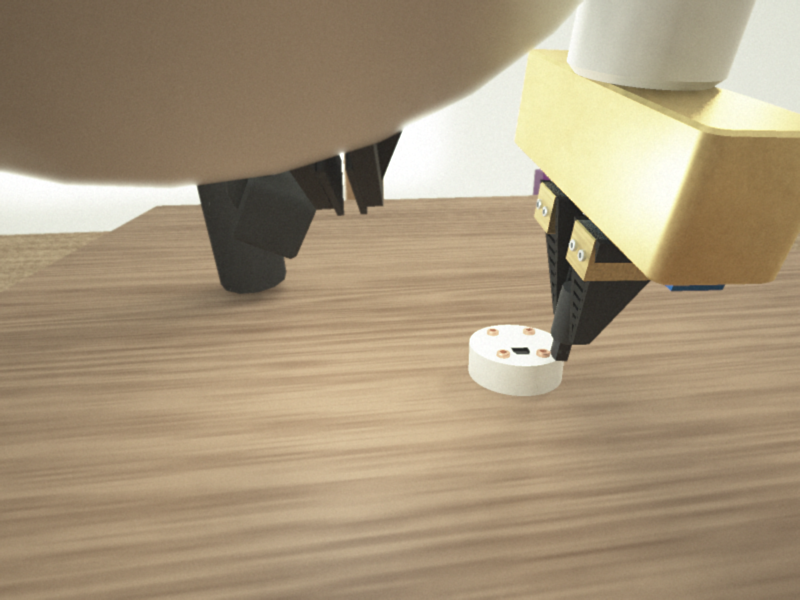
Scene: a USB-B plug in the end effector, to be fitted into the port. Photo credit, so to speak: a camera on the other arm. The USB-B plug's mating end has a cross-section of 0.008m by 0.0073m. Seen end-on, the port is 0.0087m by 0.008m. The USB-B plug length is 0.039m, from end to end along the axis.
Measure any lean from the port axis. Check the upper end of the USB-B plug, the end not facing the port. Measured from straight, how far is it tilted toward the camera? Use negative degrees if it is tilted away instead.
12°
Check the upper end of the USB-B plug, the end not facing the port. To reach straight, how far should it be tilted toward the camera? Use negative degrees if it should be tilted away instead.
-12°
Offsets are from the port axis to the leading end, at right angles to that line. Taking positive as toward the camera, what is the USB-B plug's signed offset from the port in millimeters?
+6 mm
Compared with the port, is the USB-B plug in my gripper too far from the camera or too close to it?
It's too close to the camera.
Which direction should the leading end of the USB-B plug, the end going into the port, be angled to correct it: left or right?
right
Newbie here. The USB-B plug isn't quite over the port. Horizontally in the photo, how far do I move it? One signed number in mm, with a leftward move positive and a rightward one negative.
+18 mm
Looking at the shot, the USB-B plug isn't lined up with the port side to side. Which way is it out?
Right
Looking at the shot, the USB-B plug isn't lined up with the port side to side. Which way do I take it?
Left
